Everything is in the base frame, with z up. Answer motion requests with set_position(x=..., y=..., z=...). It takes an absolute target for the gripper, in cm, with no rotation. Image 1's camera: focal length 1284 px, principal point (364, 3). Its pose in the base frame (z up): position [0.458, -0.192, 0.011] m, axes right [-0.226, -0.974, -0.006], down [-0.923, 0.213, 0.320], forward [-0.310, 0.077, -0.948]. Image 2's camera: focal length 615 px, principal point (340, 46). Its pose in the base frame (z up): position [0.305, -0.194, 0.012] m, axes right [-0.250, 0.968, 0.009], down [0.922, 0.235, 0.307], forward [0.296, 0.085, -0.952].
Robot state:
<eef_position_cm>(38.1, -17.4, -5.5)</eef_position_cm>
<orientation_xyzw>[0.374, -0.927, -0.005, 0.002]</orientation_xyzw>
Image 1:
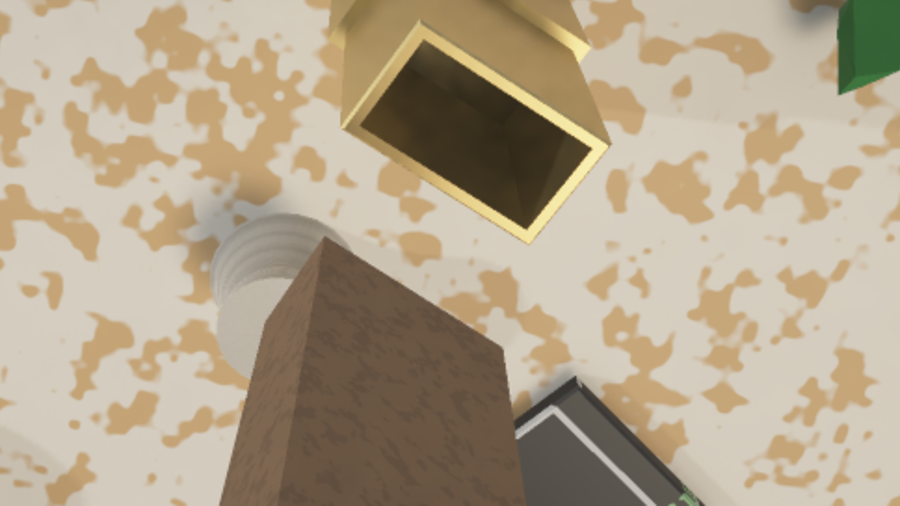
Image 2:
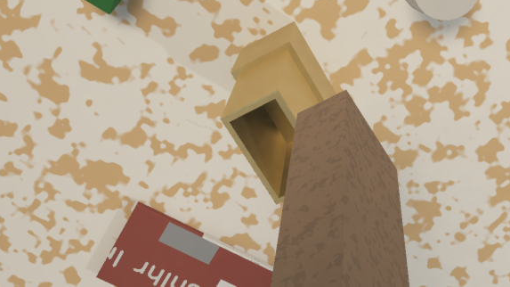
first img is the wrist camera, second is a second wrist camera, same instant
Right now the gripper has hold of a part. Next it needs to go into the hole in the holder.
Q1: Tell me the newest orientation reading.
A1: [0.374, -0.927, -0.005, 0.002]
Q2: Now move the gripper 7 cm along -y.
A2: set_position(x=38.1, y=-24.4, z=-5.5)
